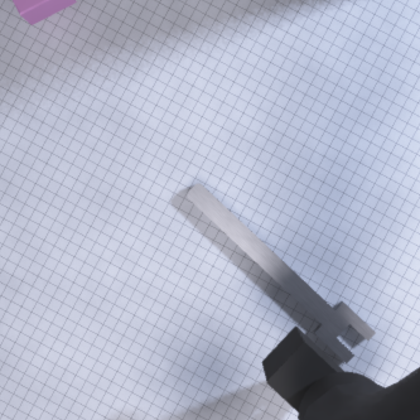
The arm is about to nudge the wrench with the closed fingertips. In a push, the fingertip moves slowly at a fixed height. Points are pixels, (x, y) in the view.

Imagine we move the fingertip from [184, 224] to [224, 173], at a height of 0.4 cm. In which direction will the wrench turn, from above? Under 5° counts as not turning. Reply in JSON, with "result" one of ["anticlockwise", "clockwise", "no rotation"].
{"result": "clockwise"}

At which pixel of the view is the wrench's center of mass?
[283, 275]

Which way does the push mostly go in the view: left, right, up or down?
up
